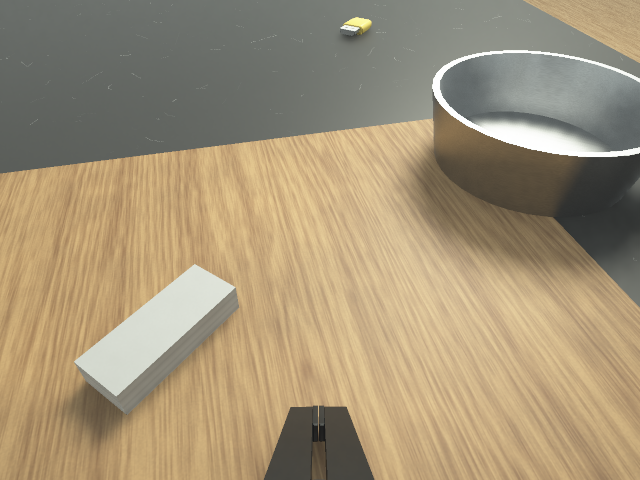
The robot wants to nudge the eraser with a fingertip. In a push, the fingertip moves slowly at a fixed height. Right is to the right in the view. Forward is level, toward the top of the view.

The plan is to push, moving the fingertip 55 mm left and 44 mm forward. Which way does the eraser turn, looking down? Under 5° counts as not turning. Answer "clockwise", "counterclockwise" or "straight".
counterclockwise

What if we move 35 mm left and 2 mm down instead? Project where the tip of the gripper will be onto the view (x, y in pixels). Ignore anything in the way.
(205, 416)

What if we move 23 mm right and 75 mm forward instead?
(372, 243)
